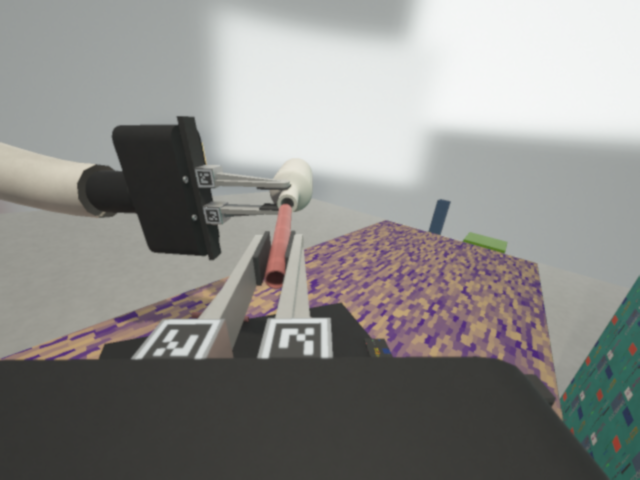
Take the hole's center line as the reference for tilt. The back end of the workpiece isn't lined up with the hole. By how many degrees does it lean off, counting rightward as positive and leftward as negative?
+3°
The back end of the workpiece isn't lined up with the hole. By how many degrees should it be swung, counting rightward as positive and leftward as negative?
-3°
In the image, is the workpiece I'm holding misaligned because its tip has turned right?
No
